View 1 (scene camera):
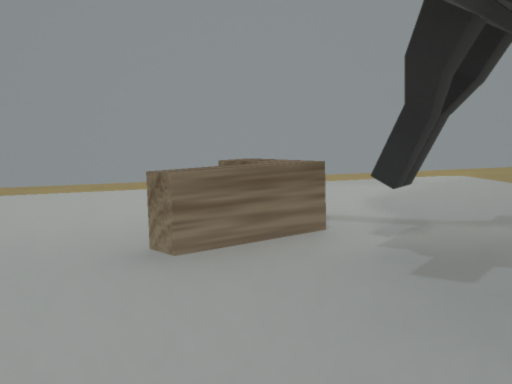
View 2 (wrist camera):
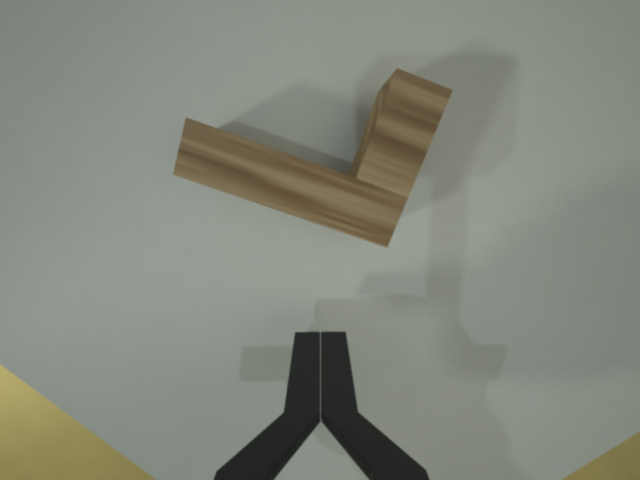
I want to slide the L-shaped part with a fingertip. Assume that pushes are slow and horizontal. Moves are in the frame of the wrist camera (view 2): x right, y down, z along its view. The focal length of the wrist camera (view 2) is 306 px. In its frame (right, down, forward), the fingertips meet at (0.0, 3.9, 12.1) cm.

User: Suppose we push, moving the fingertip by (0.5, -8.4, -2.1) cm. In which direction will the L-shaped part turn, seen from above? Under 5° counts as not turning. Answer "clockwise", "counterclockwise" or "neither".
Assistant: counterclockwise

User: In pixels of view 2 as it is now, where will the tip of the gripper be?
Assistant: (335, 101)
